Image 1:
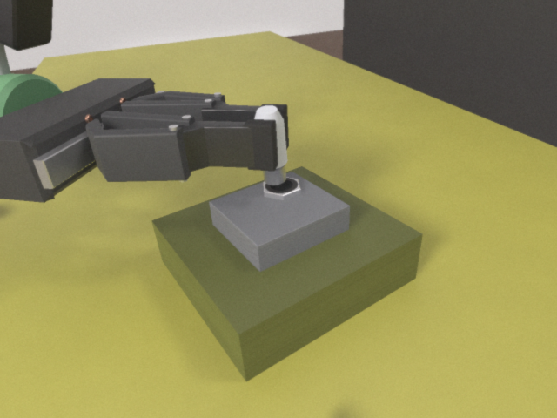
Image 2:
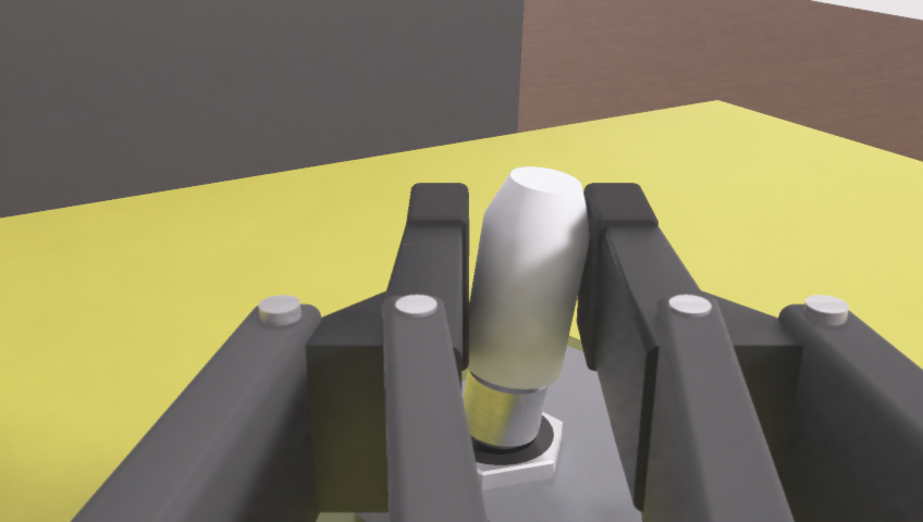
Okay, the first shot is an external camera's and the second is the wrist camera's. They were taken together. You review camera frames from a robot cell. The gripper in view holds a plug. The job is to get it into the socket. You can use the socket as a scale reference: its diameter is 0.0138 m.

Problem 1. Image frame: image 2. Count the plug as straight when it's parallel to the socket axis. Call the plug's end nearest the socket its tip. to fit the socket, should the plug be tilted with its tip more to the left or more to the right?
right

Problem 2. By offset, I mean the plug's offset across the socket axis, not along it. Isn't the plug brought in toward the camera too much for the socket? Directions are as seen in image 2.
Yes

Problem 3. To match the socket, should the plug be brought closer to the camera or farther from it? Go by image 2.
Farther

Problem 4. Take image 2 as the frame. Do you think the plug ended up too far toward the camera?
Yes
